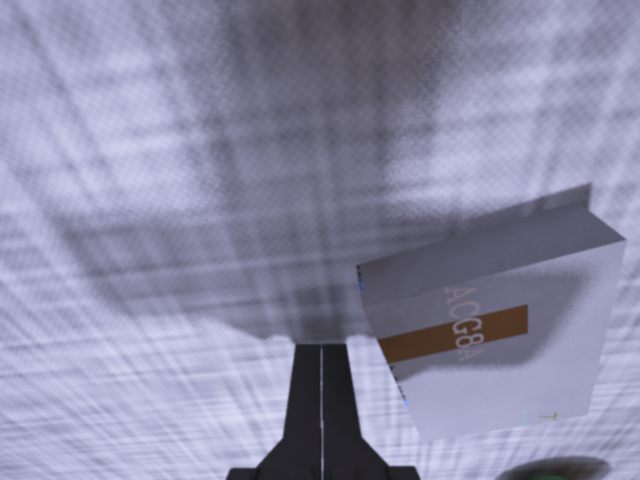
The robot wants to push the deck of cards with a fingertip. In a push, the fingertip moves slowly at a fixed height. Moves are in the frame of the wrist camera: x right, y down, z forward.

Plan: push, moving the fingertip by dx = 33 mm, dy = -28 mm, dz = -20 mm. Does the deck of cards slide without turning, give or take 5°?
No.

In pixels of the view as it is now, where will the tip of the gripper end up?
(429, 290)

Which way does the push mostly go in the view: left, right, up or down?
right

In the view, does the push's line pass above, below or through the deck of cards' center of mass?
Above it

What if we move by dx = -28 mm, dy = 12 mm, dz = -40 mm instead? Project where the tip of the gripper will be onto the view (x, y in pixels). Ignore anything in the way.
(210, 466)
